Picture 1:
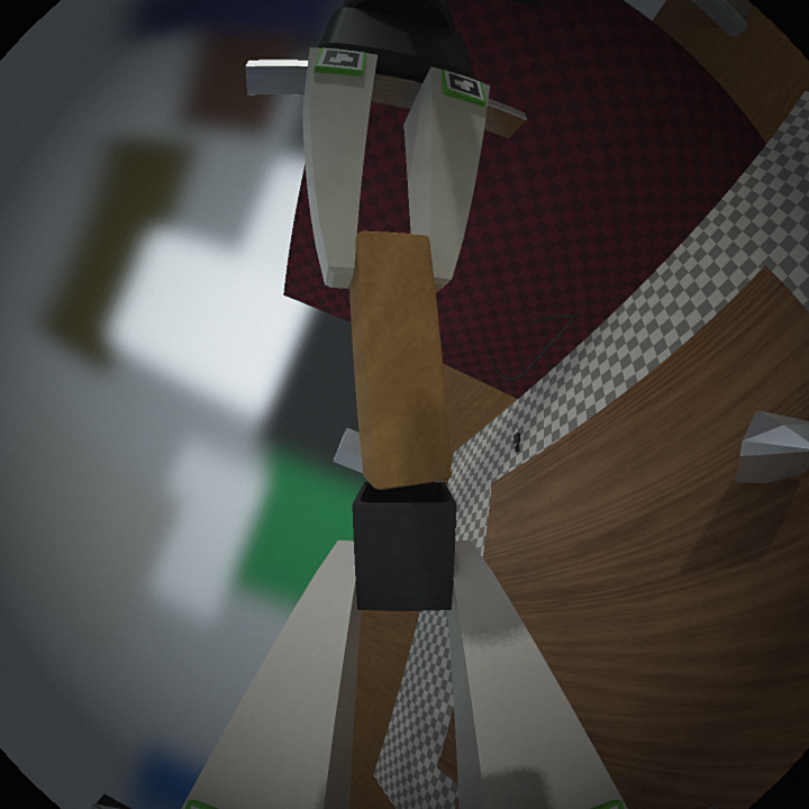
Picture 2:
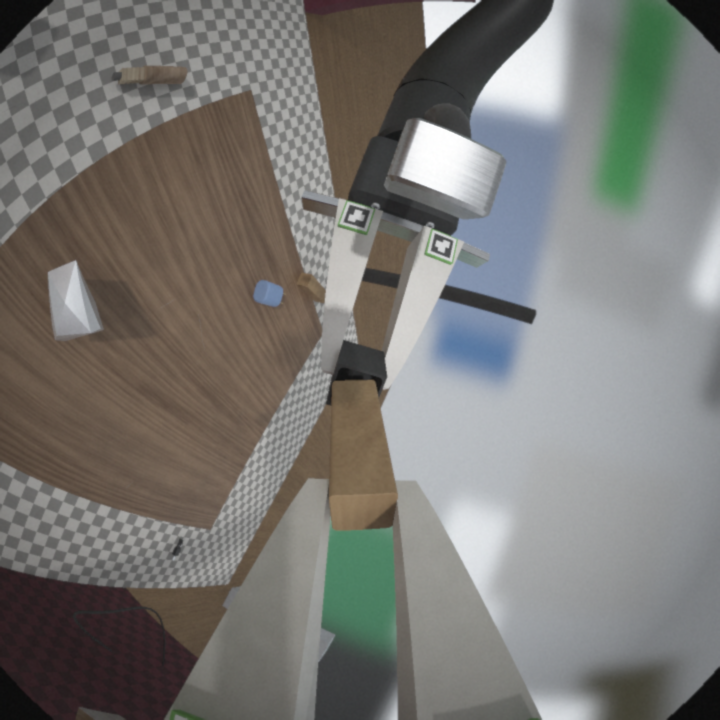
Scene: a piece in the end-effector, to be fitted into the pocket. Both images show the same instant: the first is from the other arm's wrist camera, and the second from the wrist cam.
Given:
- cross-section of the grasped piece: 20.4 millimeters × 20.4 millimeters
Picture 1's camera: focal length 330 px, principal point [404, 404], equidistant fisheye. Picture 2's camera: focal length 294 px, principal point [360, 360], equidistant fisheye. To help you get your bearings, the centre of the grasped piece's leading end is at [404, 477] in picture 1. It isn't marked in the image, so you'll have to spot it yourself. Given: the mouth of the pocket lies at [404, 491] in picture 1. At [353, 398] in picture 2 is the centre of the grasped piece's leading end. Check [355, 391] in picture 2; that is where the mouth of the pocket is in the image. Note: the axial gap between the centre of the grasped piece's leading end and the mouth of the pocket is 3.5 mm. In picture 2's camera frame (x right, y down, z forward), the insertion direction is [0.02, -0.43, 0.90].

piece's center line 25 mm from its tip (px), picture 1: [397, 386]
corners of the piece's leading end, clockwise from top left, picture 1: [362, 475], [426, 467], [454, 478], [376, 490]
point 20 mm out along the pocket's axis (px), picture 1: [404, 418]
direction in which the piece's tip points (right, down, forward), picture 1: [0.08, 1.00, -0.01]
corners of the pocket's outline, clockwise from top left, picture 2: [339, 365], [384, 378], [369, 414], [328, 403]
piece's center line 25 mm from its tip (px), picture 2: [356, 431]
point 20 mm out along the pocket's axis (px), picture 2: [354, 415]
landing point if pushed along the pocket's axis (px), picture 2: [354, 394]
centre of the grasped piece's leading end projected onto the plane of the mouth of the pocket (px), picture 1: [404, 490]
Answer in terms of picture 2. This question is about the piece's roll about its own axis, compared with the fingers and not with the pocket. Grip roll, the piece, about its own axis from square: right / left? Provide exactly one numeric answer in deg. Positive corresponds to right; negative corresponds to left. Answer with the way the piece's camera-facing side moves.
0.0
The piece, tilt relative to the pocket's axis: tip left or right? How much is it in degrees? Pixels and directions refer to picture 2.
4.6° left
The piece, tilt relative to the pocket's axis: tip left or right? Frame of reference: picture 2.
left
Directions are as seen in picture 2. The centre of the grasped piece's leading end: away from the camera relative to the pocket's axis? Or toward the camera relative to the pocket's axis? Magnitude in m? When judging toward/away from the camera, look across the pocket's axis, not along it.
0.0019 m away
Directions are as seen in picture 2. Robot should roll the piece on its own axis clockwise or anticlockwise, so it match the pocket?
clockwise
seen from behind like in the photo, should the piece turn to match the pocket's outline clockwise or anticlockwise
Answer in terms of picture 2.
clockwise
